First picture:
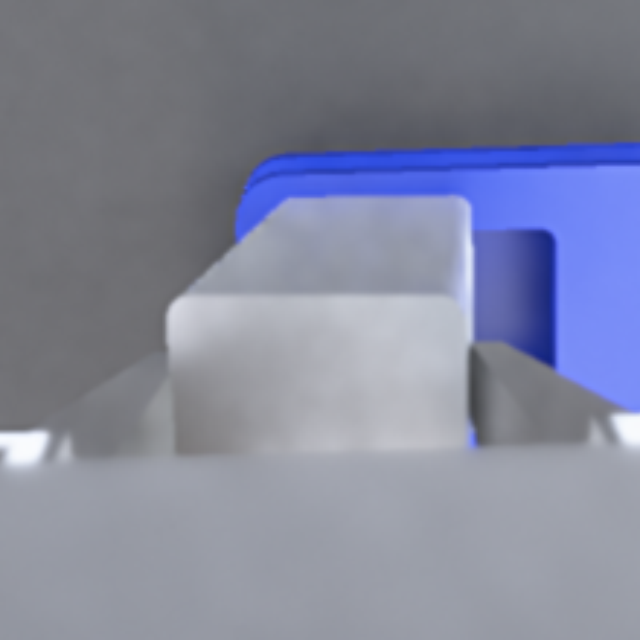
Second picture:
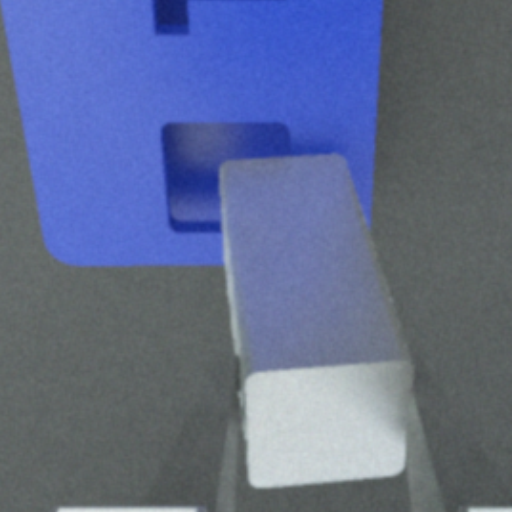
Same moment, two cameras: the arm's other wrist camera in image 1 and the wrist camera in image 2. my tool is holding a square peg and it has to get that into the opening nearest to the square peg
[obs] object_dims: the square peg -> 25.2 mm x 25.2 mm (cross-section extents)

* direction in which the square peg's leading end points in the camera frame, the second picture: [-0.12, -0.61, 0.78]
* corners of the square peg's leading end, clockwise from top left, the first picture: (277, 197), (471, 195), (473, 385), (283, 384)

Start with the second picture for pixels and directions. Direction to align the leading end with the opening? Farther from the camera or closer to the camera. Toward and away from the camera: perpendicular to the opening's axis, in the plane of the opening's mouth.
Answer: closer

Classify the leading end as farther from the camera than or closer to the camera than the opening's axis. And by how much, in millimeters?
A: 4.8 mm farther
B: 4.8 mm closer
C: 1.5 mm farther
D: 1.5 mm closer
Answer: A
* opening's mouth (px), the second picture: (227, 179)

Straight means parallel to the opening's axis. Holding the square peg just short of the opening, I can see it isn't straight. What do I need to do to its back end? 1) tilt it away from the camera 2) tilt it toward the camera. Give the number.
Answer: 2
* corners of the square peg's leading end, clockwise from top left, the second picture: (219, 161), (346, 153), (342, 256), (224, 265)
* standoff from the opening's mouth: 3.0 mm
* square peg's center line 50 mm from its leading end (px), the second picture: (318, 376)
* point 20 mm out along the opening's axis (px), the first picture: (478, 369)

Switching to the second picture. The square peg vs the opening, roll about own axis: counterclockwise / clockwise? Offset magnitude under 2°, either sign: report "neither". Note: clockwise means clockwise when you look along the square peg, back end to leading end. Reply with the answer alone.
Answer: neither
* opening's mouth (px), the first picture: (461, 324)
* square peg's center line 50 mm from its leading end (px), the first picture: (333, 401)
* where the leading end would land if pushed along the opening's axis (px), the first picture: (374, 286)
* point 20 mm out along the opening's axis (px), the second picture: (221, 231)
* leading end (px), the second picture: (283, 211)

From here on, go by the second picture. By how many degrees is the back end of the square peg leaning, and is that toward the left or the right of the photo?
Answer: 6.9°, toward the right.

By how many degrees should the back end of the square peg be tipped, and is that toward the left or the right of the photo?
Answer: 6.9°, toward the left.
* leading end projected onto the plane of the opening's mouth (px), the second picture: (283, 203)
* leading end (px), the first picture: (375, 291)

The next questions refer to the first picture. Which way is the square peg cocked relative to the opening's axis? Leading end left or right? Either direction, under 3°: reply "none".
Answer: right

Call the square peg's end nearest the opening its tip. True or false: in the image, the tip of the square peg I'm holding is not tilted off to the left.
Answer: True
